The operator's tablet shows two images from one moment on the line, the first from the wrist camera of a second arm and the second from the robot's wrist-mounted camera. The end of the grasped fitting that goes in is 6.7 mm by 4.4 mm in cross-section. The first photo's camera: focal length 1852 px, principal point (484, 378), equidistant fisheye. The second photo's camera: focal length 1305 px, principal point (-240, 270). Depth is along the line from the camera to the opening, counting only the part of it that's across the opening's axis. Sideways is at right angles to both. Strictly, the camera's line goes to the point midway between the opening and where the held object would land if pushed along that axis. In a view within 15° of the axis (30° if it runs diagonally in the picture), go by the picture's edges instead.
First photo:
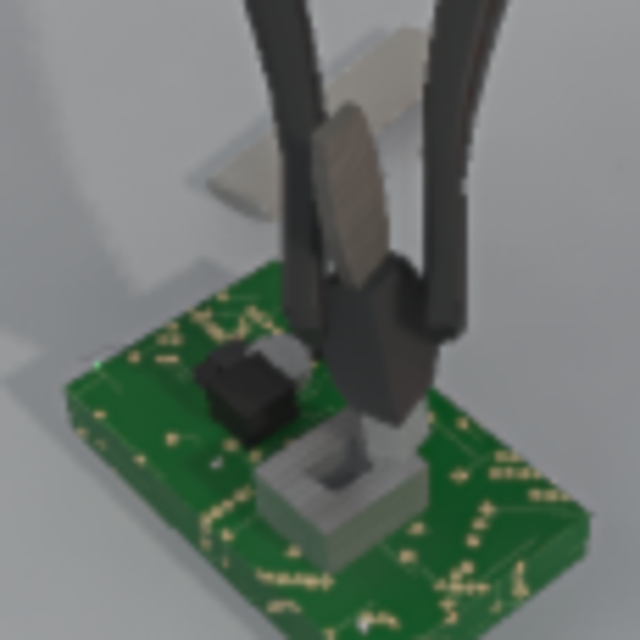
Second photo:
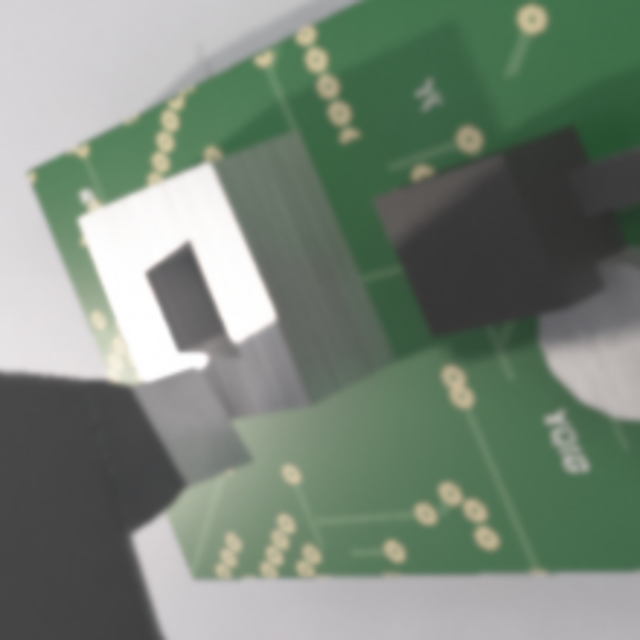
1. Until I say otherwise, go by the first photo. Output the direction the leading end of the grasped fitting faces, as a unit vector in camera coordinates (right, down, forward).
[0.11, 0.68, 0.72]
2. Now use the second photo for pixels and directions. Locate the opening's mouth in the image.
(186, 305)
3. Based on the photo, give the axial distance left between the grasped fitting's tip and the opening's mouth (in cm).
0.06
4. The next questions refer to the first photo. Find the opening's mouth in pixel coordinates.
(340, 467)
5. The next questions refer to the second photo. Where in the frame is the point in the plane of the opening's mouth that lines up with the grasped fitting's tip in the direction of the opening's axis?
(209, 421)
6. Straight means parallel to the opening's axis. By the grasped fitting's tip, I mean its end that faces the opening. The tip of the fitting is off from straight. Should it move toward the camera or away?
toward
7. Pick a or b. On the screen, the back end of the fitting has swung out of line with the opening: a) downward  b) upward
b
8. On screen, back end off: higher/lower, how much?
Higher, 4°
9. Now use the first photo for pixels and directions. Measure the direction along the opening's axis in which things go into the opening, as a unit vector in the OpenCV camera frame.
[-0.03, 0.68, 0.74]
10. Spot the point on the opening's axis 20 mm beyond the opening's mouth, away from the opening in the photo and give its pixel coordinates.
(335, 341)
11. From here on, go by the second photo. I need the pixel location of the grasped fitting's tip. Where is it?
(203, 425)
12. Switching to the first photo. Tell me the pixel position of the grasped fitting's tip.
(402, 440)
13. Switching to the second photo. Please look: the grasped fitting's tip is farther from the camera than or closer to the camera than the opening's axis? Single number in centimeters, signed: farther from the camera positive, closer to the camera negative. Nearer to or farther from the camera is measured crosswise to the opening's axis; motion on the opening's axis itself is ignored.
0.31
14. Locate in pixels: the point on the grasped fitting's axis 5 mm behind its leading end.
(148, 445)
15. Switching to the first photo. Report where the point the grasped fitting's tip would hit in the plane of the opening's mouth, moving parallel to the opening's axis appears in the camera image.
(402, 444)
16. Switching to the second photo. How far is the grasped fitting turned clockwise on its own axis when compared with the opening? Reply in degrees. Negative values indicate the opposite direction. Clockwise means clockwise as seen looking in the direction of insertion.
-16
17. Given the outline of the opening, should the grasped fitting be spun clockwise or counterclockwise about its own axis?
clockwise
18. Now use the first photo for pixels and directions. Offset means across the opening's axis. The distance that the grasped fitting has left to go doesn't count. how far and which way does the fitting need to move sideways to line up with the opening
6.9 mm left
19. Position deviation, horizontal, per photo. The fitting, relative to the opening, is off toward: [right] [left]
Right
